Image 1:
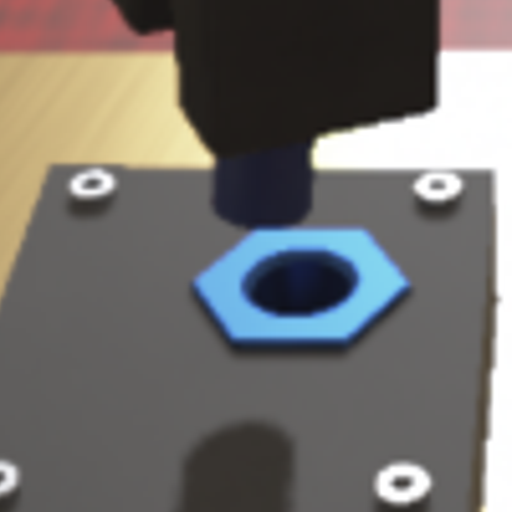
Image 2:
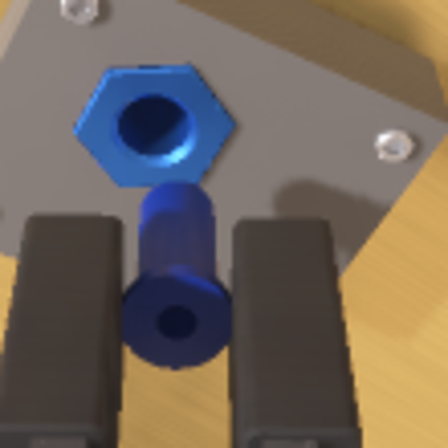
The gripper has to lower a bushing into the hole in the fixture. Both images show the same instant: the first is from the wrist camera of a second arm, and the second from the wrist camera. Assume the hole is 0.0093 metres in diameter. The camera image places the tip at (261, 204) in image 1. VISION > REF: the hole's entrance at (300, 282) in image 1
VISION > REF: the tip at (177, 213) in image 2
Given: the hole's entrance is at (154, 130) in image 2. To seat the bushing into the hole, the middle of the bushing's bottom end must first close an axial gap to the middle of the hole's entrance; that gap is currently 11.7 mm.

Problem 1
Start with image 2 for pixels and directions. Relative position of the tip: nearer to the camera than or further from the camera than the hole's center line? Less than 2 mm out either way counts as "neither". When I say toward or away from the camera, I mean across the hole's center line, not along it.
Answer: further
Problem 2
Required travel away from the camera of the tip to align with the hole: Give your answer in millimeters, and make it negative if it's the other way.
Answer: -4
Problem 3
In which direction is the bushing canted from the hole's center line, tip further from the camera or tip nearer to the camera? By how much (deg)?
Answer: further, 7°
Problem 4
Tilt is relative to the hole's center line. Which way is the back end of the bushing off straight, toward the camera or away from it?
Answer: Toward the camera, by 7°.
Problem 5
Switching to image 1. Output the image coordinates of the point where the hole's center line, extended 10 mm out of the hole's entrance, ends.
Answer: (294, 192)
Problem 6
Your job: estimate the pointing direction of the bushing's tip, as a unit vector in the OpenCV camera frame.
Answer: [-0.10, 0.92, 0.39]
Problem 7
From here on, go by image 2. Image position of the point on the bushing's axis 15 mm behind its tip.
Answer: (177, 280)
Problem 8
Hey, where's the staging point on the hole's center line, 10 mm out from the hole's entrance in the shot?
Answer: (152, 177)
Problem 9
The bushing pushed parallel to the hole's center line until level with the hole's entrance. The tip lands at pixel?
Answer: (177, 157)
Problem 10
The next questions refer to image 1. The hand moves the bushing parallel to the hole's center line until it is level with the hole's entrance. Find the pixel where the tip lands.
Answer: (269, 311)
